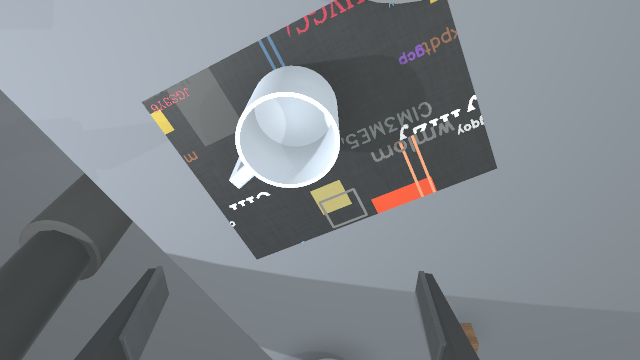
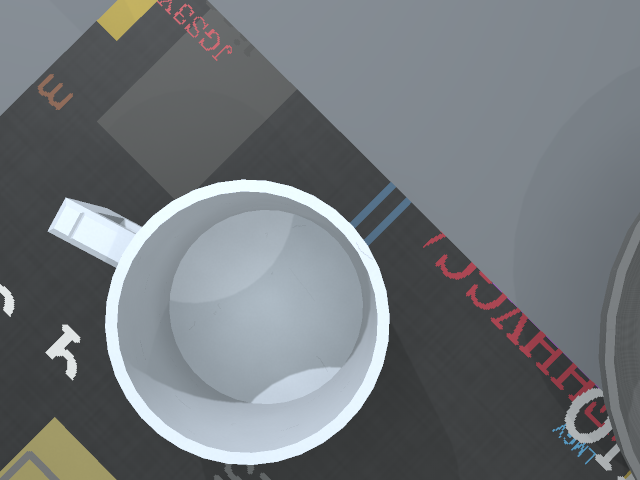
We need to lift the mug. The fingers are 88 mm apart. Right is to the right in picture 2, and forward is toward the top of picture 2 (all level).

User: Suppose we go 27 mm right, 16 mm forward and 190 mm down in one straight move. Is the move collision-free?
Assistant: Yes
